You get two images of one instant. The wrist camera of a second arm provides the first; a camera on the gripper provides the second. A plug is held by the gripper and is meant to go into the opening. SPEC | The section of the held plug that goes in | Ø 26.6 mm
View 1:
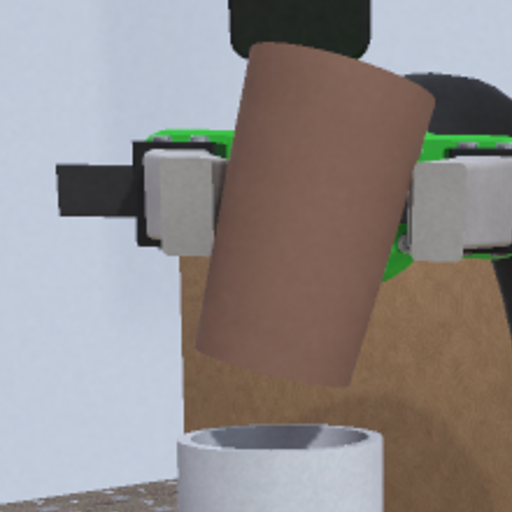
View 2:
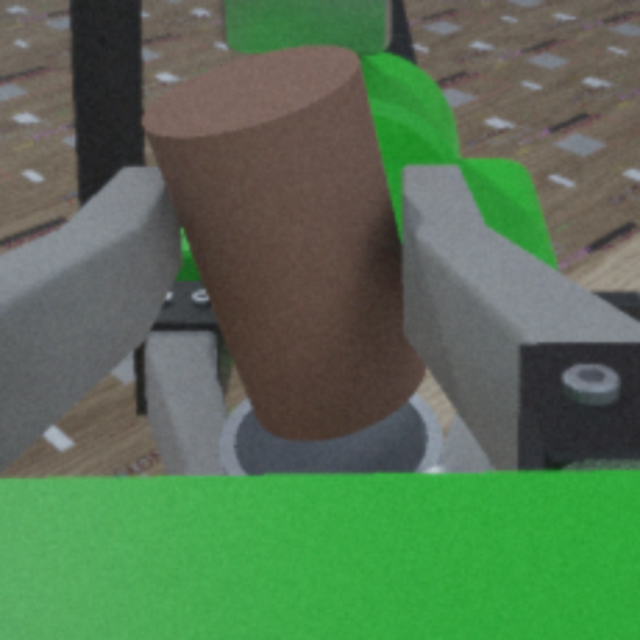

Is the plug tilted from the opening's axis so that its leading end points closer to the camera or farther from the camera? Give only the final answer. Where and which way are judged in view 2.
Closer
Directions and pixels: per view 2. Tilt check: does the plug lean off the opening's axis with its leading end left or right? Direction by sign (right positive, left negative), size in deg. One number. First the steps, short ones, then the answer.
Leading end at (340, 381)
30 mm back along its center line: (281, 187)
If it were straight, that would be at (340, 184)
The difference has a component of 58.6 px left
At about 7.76 px/mm, that's 58.6 / 7.76 = 7.6 mm
Its top leans asin(7.6 / 30) = 15° that way, so its leading end points right
So: 15
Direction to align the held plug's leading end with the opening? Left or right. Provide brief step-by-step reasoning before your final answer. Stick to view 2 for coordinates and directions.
Leading end at (340, 381), opening at (331, 436)
Gap along the axis ≈ 10.7 mm
Pushed straight in, it lands at (340, 446)
Its miss has a component of 8.3 px right
Scale that way ≈ 7.1 px/mm
Offset = 8.3 / 7.1 = 1.2 mm
So: Left
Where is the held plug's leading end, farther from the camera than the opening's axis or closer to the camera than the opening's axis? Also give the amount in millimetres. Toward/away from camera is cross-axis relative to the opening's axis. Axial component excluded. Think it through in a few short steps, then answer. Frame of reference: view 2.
View 2: leading end at (340, 381), opening at (331, 436)
View 1: leading end at (272, 366), opening at (280, 436)
Let g be the gap along the axis, d the offset away from view 2's camera, and s the offset to the right in view 2
s ≈ 1.2 mm
In view 2 it looks 7.1 mm out along the axis: 0.79 g + 0.62 d = 7.1
In view 1 it looks 10.9 mm out along the axis: 0.99 g - 0.13 d + 0.01 s = 10.9
Solving: g = 10.7 mm, d = -2.2 mm
So: Closer, 2.2 mm
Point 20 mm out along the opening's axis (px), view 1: (278, 305)
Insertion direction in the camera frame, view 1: [0.00, 0.99, 0.14]
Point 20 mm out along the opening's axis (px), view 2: (331, 314)
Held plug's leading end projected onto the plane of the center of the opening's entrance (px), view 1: (273, 434)
